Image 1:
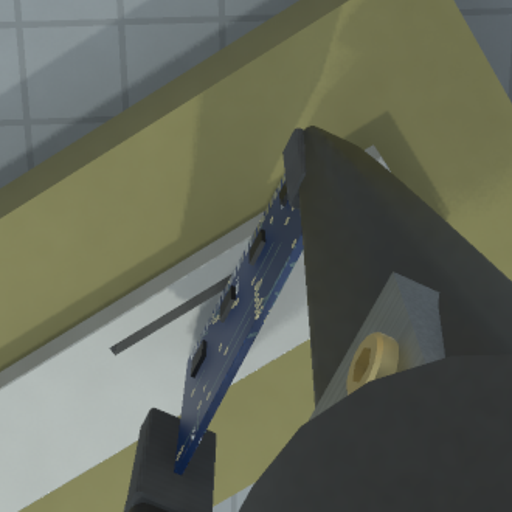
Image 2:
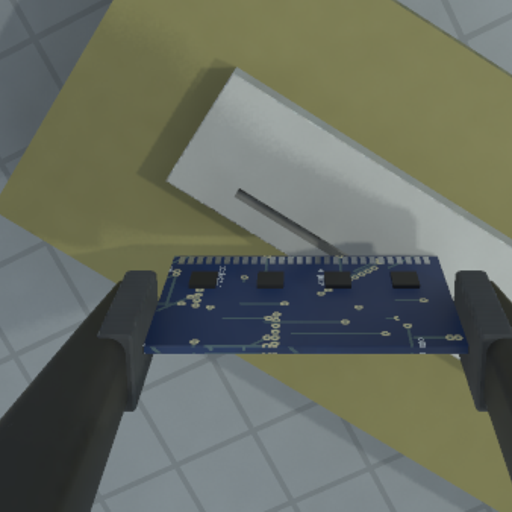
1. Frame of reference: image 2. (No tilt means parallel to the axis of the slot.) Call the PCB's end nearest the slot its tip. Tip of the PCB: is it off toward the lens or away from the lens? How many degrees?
Toward the lens, 3°

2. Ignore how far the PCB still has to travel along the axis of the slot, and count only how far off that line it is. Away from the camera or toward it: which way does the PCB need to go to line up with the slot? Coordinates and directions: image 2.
away

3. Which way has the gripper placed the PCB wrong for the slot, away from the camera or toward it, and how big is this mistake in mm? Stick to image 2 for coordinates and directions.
Toward the camera, 1.0 mm.

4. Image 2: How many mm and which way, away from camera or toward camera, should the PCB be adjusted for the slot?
1.0 mm away from the camera.

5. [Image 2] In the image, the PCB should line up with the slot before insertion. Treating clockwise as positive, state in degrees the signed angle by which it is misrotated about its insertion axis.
-32°

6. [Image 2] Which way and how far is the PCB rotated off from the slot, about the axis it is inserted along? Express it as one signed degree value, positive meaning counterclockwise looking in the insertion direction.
+32°

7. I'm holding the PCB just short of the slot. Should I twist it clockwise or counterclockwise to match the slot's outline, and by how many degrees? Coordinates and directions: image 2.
Clockwise, 32 degrees.

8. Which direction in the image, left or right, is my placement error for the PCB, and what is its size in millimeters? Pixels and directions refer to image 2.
Left, 9.7 mm

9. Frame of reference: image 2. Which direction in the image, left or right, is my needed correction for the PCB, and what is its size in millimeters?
Right, 9.7 mm

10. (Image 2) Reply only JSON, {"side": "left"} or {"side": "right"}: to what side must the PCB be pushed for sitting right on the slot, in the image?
{"side": "right"}
